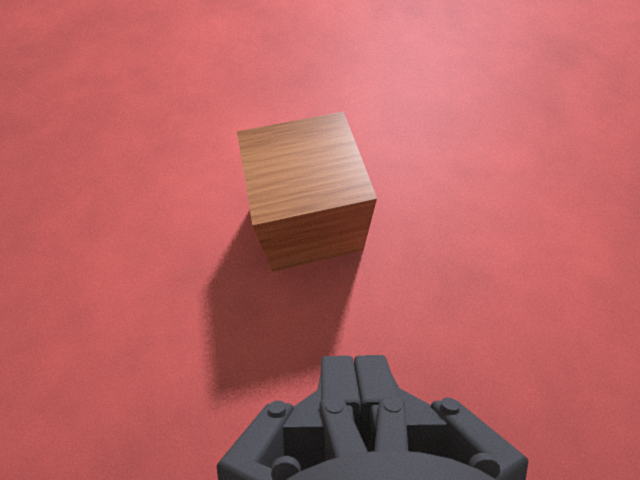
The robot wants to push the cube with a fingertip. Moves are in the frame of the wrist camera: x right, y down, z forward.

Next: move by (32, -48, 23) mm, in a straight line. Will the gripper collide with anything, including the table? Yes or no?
No

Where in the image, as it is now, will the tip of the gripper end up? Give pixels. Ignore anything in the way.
(422, 244)

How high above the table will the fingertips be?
22 mm

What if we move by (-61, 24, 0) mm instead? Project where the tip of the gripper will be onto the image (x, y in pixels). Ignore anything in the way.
(179, 451)

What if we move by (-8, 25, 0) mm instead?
(330, 453)

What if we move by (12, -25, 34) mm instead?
(372, 294)
